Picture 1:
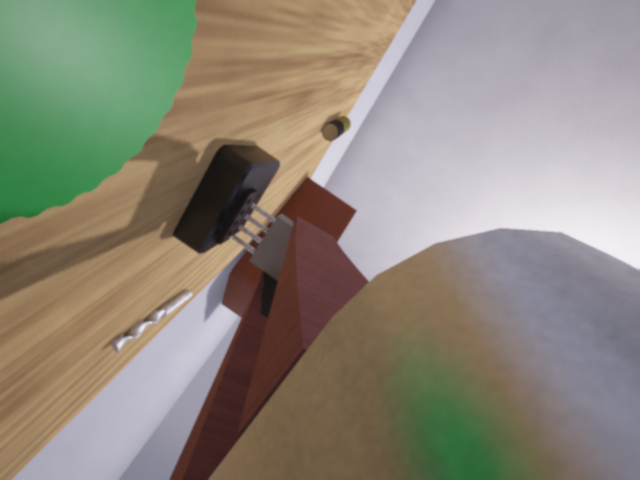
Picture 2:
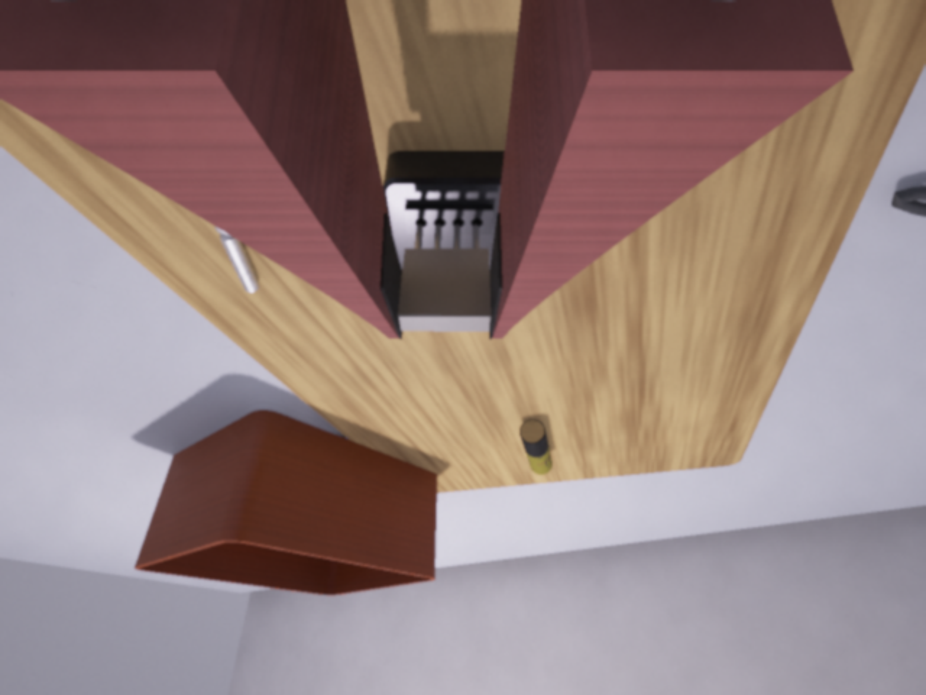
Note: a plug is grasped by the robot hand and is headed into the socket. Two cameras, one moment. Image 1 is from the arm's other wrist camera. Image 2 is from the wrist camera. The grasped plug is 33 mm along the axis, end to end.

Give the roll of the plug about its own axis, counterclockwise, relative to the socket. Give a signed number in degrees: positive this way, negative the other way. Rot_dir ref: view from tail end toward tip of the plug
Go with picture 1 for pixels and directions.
0
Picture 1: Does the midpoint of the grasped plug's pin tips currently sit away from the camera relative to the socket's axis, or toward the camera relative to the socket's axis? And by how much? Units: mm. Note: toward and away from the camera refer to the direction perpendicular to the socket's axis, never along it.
0.3 mm away
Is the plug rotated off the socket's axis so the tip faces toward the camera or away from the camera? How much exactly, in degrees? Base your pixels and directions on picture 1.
0°
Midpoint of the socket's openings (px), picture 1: [239, 218]
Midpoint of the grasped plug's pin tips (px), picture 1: [242, 221]
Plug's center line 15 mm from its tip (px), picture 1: [274, 243]
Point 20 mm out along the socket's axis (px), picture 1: [281, 247]
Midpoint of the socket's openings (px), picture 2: [449, 222]
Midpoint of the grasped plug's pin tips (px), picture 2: [447, 228]
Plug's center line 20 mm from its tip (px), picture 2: [446, 283]
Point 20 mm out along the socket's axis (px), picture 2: [448, 277]
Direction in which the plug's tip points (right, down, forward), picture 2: [0.01, -0.81, 0.58]
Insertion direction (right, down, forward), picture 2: [0.00, -0.82, 0.58]
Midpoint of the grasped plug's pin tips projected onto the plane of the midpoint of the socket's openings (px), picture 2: [447, 223]
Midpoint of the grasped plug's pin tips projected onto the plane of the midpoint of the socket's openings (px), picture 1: [238, 218]
